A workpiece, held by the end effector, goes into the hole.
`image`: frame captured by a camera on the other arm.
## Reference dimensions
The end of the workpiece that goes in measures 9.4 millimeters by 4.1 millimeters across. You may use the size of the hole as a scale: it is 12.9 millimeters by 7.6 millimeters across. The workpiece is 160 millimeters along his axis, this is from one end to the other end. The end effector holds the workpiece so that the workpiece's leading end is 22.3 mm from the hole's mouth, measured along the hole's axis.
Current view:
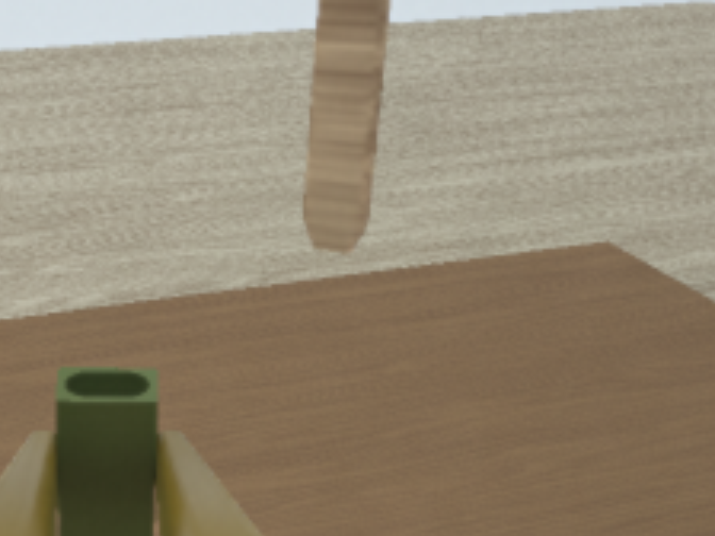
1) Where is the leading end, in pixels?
[332, 249]
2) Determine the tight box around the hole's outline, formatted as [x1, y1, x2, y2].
[65, 371, 149, 397]
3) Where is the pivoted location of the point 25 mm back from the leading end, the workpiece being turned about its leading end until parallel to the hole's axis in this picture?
[357, 64]
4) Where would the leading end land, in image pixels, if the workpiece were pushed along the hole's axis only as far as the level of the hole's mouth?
[314, 386]
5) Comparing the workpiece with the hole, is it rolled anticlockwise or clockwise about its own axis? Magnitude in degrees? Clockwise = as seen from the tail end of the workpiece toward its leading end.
clockwise, 33 degrees
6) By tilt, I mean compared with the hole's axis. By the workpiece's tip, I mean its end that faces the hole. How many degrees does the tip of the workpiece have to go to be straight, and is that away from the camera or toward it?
8°, away from the camera
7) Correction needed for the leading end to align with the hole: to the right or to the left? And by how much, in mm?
left, 31.3 mm
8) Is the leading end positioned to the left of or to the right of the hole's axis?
right
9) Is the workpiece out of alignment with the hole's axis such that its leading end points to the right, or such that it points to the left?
right
